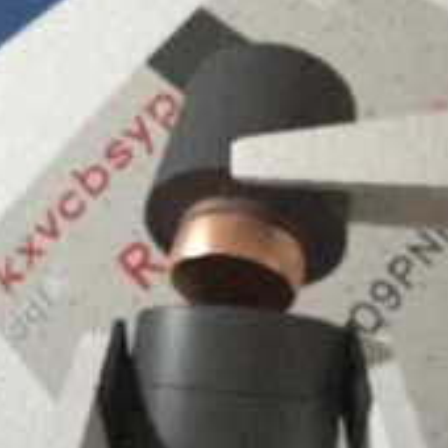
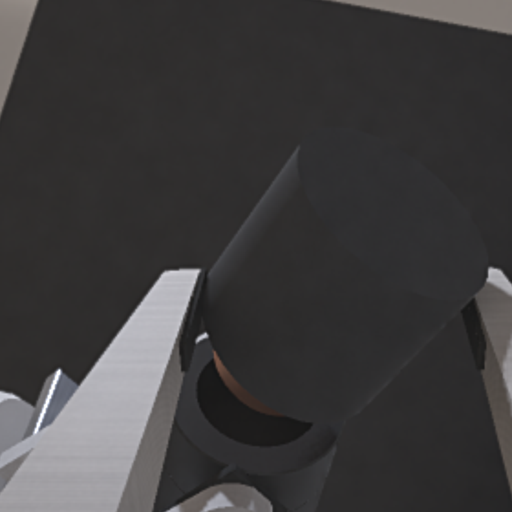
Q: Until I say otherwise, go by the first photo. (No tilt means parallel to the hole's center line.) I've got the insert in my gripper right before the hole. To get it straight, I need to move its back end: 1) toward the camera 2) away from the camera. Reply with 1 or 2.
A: 1
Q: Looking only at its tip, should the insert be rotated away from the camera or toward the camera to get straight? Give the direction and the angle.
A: Away from the camera, 18°
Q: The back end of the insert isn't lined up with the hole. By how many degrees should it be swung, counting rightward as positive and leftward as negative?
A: -6°
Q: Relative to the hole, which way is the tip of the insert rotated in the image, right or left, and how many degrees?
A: Left, 6 degrees
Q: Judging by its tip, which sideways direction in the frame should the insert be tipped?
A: Right
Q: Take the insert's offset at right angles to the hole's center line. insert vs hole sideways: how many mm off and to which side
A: 2.1 mm, left
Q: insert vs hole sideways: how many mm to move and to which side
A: 2.1 mm, right
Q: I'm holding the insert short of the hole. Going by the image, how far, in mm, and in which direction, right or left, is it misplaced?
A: 2.1 mm, left
